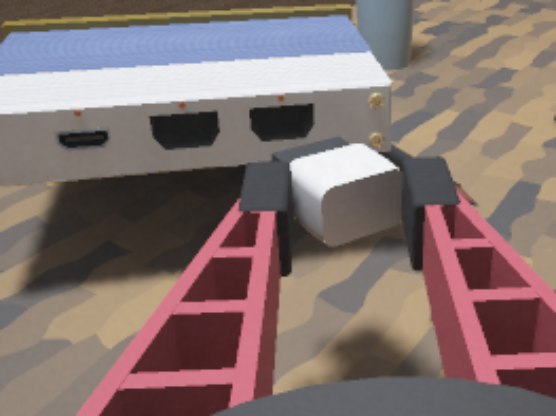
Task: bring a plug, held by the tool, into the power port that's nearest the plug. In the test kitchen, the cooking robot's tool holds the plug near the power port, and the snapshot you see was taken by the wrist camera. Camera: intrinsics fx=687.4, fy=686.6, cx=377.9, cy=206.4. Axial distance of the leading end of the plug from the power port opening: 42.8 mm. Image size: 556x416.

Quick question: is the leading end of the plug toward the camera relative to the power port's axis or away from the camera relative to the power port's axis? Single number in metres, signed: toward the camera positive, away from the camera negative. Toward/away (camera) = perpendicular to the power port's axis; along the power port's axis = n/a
0.005

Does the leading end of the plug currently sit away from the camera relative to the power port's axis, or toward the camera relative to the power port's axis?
Toward

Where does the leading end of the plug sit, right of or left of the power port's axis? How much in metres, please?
Right, 0.004 m

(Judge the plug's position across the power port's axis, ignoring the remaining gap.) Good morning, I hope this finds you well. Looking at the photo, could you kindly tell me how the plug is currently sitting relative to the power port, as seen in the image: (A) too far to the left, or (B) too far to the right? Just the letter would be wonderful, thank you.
B

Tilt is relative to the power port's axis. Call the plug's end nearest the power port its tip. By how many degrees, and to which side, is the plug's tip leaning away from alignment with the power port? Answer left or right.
20 degrees, left

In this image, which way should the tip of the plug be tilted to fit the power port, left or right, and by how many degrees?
Right, 20 degrees

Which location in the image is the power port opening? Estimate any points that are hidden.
[282, 123]

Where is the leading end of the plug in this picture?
[306, 163]

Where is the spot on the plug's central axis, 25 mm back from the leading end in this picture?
[355, 200]

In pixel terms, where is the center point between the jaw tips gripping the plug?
[347, 191]

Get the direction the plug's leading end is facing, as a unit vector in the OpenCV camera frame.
[-0.54, -0.40, 0.74]

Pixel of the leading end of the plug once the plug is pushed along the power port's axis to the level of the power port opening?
[289, 105]
